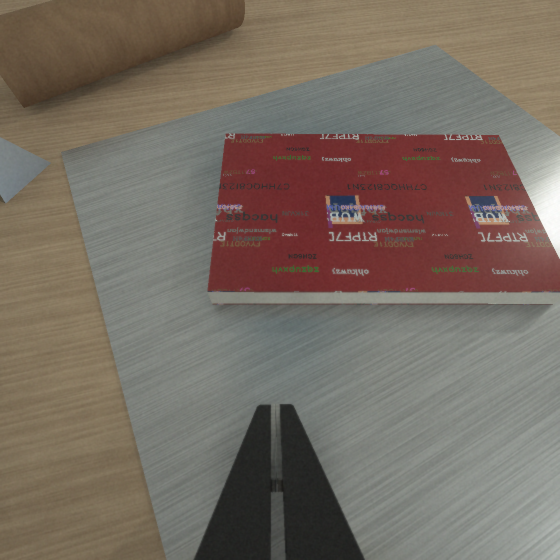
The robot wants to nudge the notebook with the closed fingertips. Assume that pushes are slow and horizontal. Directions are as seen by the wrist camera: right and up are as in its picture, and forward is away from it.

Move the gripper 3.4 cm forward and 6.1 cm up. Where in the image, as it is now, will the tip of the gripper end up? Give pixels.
(275, 242)

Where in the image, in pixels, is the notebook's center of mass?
(371, 210)

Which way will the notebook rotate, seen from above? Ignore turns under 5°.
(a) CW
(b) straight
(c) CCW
a
